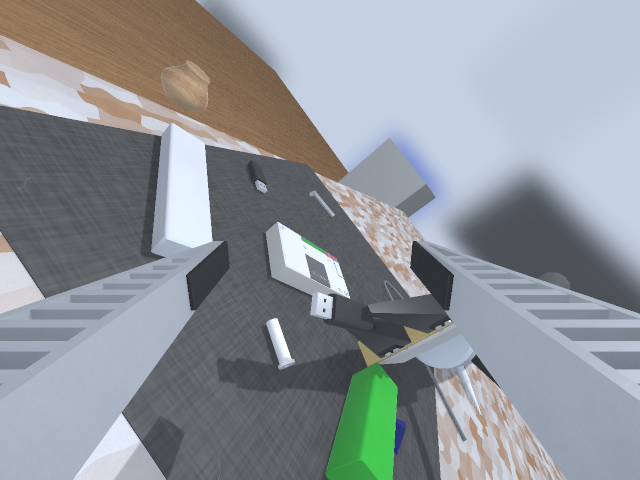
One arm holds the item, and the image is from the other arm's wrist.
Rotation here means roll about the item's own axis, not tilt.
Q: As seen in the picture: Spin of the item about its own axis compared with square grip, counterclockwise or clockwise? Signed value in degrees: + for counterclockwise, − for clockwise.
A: -26

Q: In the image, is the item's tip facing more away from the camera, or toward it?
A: Toward
